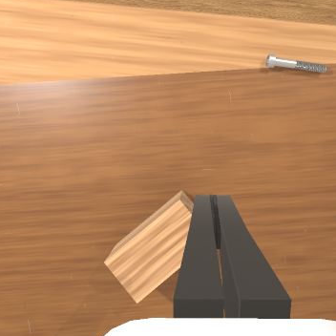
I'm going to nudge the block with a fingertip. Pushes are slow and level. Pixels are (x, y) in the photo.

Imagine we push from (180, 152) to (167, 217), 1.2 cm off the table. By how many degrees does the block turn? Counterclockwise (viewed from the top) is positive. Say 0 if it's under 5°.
-9
